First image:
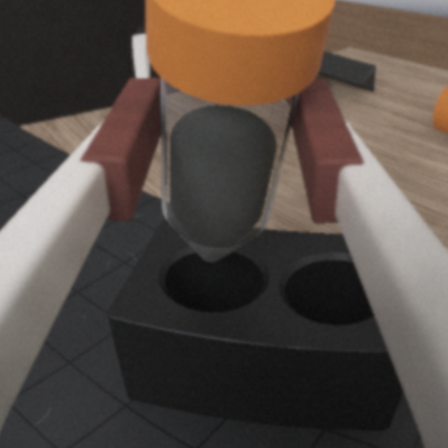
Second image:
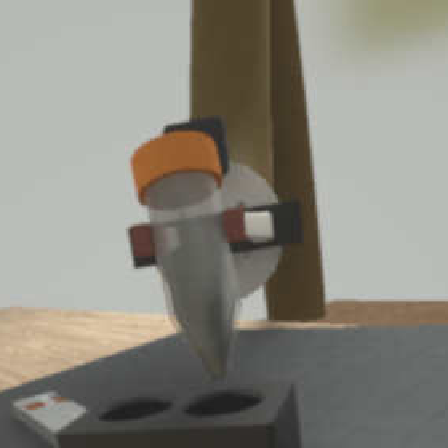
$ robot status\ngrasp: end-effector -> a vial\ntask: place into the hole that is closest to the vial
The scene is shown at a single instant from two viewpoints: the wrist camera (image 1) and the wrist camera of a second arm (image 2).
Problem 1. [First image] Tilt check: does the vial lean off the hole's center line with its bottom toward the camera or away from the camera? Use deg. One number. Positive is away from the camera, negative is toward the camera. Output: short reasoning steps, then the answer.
If it were straight, the vial would be seen about 51° from end-on
It's seen about 31° from end-on
Its rear end leans 51 - 31 = 20° toward the camera, so its bottom points away from the camera
Final answer: 20
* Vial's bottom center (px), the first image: [211, 252]
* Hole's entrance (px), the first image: [213, 274]
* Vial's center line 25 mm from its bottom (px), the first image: [216, 203]
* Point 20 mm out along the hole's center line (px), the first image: [212, 224]
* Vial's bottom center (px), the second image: [219, 377]
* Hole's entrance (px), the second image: [221, 402]
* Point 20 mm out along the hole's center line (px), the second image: [214, 352]
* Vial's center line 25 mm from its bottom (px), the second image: [206, 314]
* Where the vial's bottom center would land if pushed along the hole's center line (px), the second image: [222, 401]
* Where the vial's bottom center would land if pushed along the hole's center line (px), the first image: [212, 275]
